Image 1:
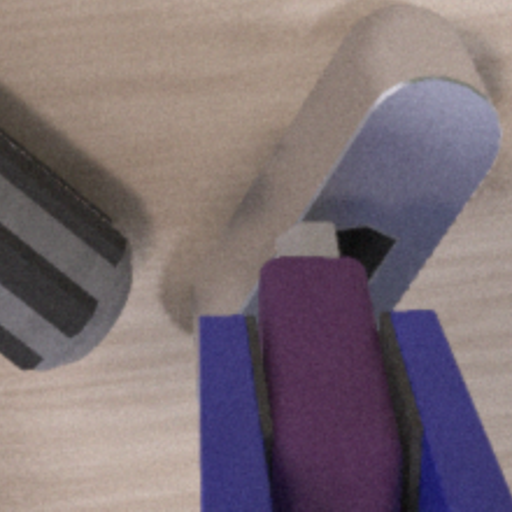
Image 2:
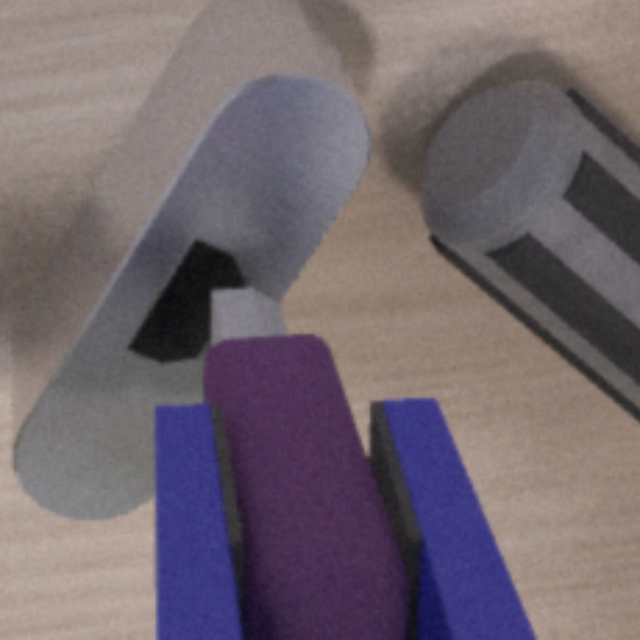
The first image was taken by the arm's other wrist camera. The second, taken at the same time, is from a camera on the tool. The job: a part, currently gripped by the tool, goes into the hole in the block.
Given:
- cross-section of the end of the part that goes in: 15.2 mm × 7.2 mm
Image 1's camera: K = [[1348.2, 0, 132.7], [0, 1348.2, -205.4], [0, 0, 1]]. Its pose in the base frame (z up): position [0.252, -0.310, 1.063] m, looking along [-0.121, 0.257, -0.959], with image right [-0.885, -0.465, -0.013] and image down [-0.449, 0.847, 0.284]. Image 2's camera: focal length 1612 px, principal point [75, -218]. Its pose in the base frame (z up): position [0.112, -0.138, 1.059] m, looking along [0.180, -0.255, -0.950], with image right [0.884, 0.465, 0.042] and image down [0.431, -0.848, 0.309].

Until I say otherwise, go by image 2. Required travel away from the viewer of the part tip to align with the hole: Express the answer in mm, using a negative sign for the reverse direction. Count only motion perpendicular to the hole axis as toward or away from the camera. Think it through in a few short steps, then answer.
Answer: Image 2: tip at [244, 347], hole at [190, 307]
Image 1: tip at [303, 273], hole at [341, 273]
Let g be the gap along the axis, d the offset away from image 2's camera, and s the offset to the right in image 2
s ≈ 4.8 mm
In image 2 it looks 4.9 mm out along the axis: 0.6 g + 0.8 d - 0.02 s = 4.9
In image 1 it looks -0.8 mm out along the axis: 0.6 g - 0.8 d - 0.02 s = -0.8
Solving: g = 3.6 mm, d = 3.6 mm
Final answer: -3.6

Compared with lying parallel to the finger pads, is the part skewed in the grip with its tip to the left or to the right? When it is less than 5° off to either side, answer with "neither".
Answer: neither

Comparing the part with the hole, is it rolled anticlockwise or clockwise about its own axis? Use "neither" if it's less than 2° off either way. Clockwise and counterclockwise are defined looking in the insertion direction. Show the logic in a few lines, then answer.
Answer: Across its tip, its midline runs from [211, 349] to [277, 345]
Matched to the hole, that would run from [215, 335] to [273, 358]
So it's rolled about 29° anticlockwise
Final answer: anticlockwise

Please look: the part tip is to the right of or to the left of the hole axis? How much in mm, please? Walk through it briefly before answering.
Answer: Tip at [244, 347], hole at [190, 307]
Gap along the axis ≈ 3.6 mm
Pushed straight in, it lands at [239, 325]
Its miss has a component of 44.2 px to the right
Scale that way ≈ 9.24 px/mm
Offset = 44.2 / 9.24 = 4.8 mm
Final answer: 4.8 mm right

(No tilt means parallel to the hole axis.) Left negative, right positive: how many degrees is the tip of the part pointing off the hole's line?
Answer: -2°

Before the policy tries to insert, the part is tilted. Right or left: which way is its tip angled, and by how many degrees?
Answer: Left, 2 degrees

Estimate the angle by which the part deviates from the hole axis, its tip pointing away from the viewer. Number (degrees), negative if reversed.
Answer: -1
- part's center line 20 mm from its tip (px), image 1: [317, 381]
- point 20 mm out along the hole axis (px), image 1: [364, 380]
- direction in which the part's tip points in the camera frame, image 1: [0.04, -0.27, 0.96]
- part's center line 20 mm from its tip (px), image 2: [281, 485]
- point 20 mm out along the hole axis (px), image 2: [213, 435]
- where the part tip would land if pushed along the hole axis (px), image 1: [300, 256]
